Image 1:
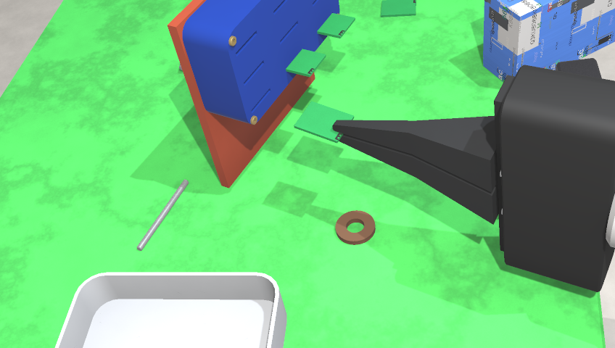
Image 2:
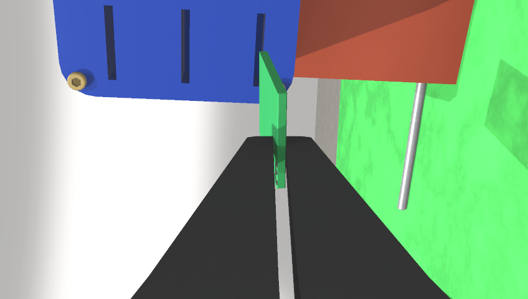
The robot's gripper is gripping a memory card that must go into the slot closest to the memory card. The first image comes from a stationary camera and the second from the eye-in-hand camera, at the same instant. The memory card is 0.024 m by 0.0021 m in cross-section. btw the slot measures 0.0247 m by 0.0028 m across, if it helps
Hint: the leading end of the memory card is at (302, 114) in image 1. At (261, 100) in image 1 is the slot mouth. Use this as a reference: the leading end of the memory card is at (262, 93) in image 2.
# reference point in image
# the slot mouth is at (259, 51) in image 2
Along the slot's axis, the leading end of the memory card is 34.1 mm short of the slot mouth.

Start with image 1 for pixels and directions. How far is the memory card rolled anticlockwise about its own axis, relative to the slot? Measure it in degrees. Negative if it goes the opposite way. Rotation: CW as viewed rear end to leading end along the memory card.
4

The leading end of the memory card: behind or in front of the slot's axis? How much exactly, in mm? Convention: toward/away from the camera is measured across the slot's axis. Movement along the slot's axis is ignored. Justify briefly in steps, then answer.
Image 1: leading end at (302, 114), slot at (261, 100)
Image 2: leading end at (262, 93), slot at (259, 51)
Let g be the gap along the axis, d the offset away from image 1's camera, and s the offset downward in image 1
s ≈ 1.5 mm
In image 1 it looks 28.7 mm out along the axis: 0.86 g + 0.51 d = 28.7
In image 2 it looks -0.3 mm across the axis (right is positive): 0.84 d + 0.54 s = -0.3
Solving: g = 34.2 mm, d = -1.3 mm
So: 1.3 mm in front

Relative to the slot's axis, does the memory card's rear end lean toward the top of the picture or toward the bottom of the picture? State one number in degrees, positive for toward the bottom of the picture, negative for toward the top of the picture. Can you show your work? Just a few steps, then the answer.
Leading end at (302, 114)
20 mm back along its center line: (329, 123)
If it were straight, that would be at (329, 121)
The difference has a component of 2.0 px toward the bottom of the picture
At about 1.54 px/mm, that's 2.0 / 1.54 = 1.3 mm
Its rear end leans asin(1.3 / 20) = 4° that way, so its leading end points toward the top of the picture
So: 4

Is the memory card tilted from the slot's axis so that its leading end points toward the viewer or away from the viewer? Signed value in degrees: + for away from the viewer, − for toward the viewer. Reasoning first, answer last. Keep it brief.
Leading end at (302, 114)
20 mm back along its center line: (329, 123)
If it were straight, that would be at (329, 121)
The difference has a component of 0.9 px away from the viewer
At about 0.65 px/mm, that's 0.9 / 0.65 = 1.4 mm
Its rear end leans asin(1.4 / 20) = 4° that way, so its leading end points toward the viewer
So: -4

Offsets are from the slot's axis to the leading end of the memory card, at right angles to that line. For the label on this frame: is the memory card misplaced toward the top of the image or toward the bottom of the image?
Bottom

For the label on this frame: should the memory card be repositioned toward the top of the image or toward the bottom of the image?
Top
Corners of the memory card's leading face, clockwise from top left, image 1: (311, 100), (311, 103), (293, 127), (293, 125)
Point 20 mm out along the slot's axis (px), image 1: (286, 107)
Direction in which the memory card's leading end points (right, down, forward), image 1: [-0.87, -0.33, 0.36]
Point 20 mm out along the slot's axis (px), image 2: (261, 70)
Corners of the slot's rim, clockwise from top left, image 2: (257, 13), (265, 13), (261, 86), (253, 86)
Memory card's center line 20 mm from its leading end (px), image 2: (273, 121)
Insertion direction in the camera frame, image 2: [-0.04, -0.44, 0.90]
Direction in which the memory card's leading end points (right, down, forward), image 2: [-0.14, -0.44, 0.89]
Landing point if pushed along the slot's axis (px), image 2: (259, 56)
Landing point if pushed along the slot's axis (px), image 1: (259, 102)
